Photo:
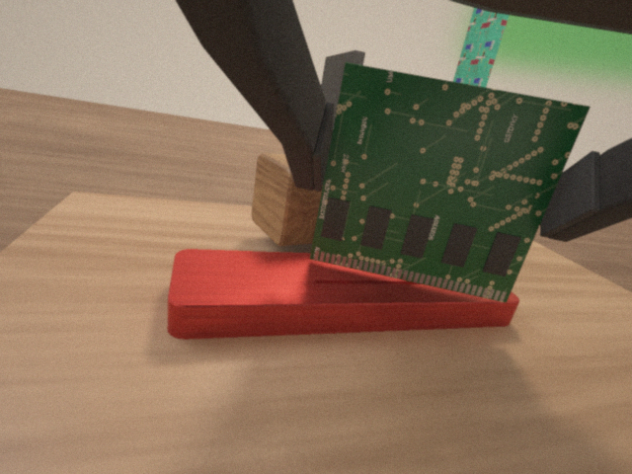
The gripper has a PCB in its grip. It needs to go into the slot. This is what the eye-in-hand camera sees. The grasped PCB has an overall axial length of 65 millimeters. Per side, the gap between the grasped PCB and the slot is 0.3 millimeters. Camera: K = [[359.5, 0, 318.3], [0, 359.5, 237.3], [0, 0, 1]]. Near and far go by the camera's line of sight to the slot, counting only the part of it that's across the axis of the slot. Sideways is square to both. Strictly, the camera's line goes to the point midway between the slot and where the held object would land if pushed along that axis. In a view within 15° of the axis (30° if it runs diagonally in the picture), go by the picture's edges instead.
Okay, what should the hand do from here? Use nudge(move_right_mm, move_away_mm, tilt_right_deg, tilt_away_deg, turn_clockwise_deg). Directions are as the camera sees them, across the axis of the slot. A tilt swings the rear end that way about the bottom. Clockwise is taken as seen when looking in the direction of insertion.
nudge(1.3, 1.1, 0, 0, -25)
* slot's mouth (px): (408, 282)
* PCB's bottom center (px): (405, 279)
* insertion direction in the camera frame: [-0.17, 0.91, 0.37]
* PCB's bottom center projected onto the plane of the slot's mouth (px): (404, 282)
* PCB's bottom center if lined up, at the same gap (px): (409, 279)
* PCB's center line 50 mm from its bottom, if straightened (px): (448, 137)
